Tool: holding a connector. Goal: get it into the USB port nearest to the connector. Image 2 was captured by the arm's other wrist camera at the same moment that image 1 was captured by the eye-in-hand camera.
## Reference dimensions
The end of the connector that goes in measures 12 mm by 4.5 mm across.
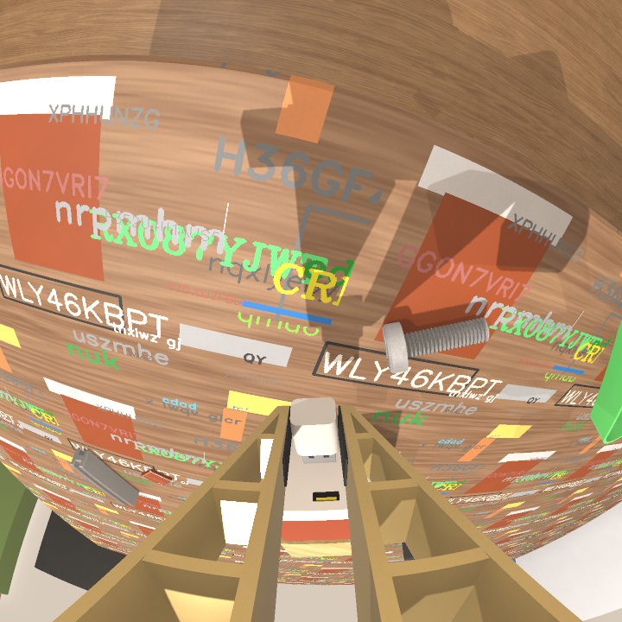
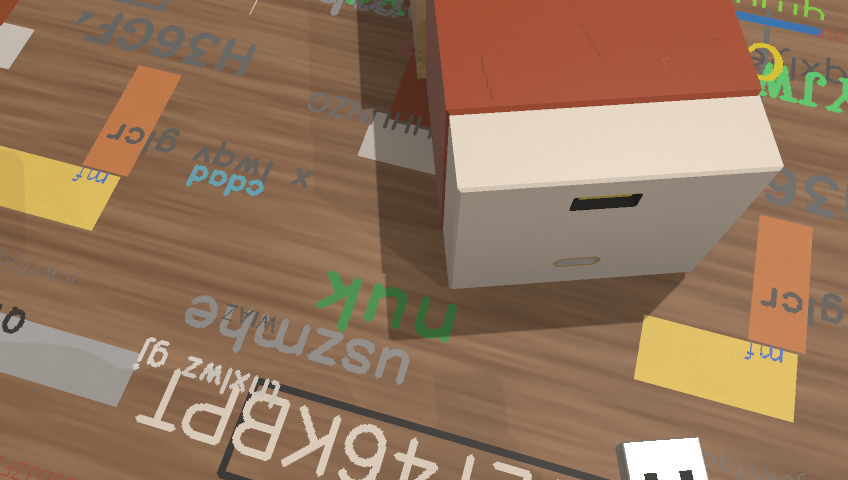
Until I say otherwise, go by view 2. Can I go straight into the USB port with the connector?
Yes. It's lined up and straight, so push it straight in.
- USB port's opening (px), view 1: (326,496)
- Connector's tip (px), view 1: (319,458)
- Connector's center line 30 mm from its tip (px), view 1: (313,414)
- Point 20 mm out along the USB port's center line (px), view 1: (323,480)
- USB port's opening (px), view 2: (605,202)
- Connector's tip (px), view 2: (656,441)
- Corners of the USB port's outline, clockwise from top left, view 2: (573,198), (644,193), (636,206), (568,211)
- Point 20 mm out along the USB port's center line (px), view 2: (628,307)
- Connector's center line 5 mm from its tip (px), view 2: (663,475)
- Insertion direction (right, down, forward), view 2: [-0.08, -0.90, 0.42]
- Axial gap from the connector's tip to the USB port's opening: 41.9 mm
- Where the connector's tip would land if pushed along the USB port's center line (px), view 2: (605,202)
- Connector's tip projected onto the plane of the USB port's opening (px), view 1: (326,496)
